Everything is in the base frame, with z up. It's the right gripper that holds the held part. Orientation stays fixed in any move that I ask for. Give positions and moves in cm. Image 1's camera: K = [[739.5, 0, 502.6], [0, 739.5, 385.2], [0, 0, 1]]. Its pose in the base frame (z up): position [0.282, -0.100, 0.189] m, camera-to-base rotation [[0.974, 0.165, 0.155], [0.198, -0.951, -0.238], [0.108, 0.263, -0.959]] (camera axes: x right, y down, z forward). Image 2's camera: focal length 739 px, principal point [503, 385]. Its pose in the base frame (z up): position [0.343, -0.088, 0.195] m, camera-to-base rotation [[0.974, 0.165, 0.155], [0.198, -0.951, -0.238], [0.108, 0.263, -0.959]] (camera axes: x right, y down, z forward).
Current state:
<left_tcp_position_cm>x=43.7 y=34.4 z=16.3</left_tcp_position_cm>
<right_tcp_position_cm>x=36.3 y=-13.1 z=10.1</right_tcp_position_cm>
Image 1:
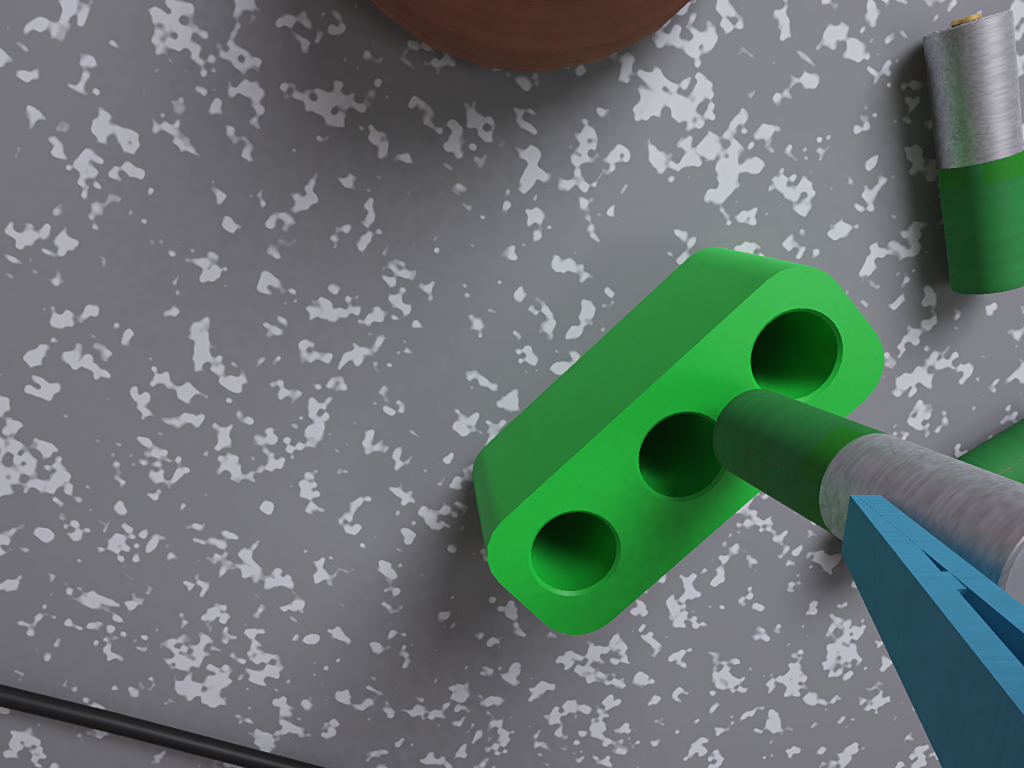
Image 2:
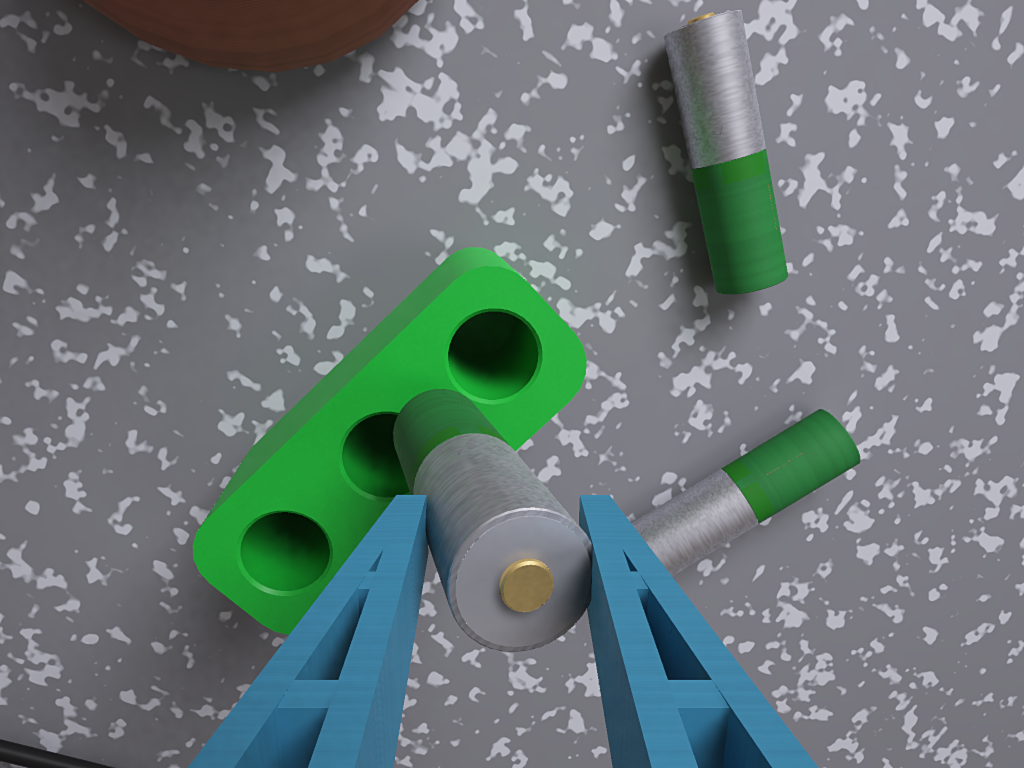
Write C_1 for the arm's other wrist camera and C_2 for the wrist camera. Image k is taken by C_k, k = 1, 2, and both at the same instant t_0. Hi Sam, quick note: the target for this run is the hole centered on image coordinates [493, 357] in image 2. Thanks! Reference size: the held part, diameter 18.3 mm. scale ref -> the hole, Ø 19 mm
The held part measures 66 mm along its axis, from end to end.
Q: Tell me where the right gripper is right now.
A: x=36.3 y=-13.1 z=10.1
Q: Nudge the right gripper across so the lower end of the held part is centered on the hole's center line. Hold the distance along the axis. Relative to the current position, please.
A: x=0.9 y=1.5 z=0.0
